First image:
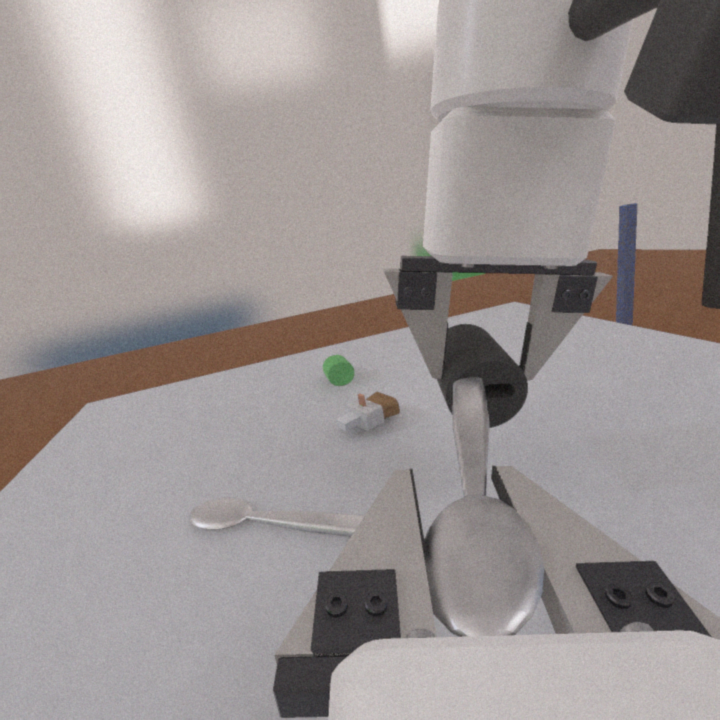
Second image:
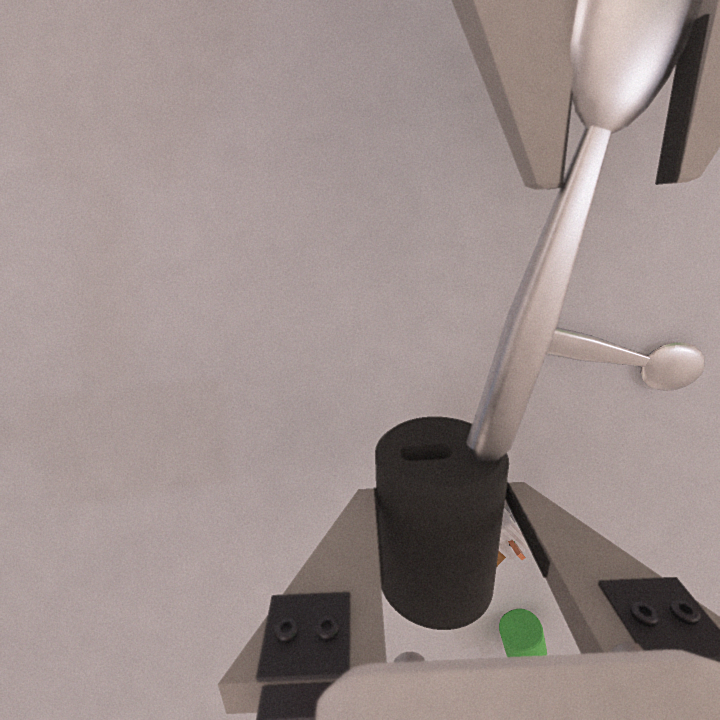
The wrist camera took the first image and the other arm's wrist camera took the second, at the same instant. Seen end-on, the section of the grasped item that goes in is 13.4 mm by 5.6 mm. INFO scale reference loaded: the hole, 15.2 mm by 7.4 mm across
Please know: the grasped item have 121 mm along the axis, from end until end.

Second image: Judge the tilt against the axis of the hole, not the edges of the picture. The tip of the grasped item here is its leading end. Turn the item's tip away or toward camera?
away
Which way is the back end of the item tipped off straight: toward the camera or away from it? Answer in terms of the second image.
The back end is tipped away from the camera.
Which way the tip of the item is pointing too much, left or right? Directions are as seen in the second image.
It points too much to the left.
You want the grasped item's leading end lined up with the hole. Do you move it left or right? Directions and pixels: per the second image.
left
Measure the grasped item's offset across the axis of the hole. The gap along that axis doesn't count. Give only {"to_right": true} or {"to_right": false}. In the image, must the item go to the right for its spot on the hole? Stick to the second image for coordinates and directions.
{"to_right": false}
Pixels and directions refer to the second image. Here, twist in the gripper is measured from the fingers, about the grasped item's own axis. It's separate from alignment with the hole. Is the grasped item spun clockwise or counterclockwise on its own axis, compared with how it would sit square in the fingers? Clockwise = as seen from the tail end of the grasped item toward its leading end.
counterclockwise
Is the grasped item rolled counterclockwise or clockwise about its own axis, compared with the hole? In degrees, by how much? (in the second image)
counterclockwise, 14.2°
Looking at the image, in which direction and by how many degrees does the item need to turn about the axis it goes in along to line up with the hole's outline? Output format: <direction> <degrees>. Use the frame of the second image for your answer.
clockwise 14.2
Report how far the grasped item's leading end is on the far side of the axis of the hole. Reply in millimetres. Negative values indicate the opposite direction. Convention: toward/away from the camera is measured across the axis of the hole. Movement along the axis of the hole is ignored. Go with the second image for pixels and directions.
-1
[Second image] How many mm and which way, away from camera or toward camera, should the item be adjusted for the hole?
1 mm away from the camera.
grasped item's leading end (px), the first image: (468, 380)
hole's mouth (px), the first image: (498, 390)
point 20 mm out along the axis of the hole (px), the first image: (513, 411)
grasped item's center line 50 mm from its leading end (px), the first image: (471, 440)
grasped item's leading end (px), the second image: (485, 457)
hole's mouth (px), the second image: (425, 452)
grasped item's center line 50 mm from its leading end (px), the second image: (547, 277)
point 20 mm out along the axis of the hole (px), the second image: (427, 390)
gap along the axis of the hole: 2 mm
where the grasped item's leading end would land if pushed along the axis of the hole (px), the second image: (484, 461)
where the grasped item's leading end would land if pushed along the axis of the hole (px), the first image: (467, 379)
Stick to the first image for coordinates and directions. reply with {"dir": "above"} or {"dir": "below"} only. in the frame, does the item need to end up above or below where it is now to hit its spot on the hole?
{"dir": "below"}
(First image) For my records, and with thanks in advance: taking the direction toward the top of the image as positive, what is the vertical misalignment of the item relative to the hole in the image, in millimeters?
+6 mm
